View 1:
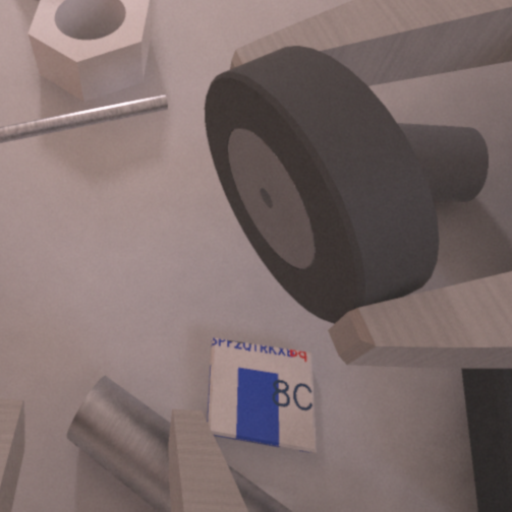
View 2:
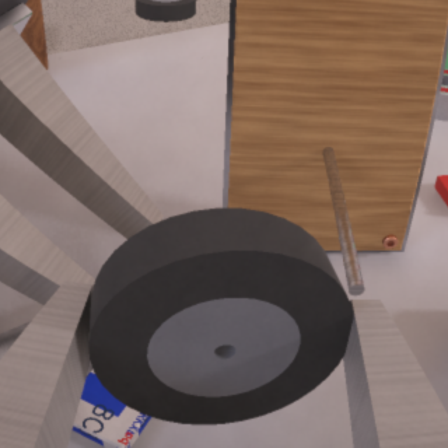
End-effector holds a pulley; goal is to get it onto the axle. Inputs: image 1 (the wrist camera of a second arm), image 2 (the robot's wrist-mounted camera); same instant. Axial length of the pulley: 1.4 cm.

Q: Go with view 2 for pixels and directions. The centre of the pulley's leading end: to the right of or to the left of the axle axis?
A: left
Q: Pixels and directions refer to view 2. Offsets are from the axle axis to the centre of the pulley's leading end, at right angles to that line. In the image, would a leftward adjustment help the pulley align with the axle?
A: No
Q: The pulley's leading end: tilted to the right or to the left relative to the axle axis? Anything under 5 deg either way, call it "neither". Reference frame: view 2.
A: left
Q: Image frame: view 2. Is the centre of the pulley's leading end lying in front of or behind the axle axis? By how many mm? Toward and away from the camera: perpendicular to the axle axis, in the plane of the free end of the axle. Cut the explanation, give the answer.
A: 10.1 mm in front
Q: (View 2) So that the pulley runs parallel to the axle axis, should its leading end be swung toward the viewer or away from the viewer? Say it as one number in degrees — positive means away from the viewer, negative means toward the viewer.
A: -1
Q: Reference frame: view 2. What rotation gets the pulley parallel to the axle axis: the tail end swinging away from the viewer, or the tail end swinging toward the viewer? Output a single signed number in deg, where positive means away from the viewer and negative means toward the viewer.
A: 1
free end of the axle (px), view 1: (165, 101)
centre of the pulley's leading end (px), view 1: (266, 198)
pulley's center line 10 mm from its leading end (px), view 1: (312, 177)
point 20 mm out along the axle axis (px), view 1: (248, 85)
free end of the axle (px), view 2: (356, 290)
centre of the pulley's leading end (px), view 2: (214, 304)
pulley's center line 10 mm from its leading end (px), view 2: (222, 338)
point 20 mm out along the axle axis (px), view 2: (369, 355)
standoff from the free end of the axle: 11.2 mm
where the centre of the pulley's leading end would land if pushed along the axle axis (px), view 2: (218, 268)
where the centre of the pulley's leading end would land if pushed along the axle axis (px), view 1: (209, 210)
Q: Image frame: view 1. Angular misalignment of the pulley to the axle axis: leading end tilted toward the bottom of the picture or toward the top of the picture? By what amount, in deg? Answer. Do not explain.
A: 11 deg down
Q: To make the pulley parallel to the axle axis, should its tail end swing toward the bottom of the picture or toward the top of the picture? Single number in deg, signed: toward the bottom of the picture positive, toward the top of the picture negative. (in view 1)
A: 11
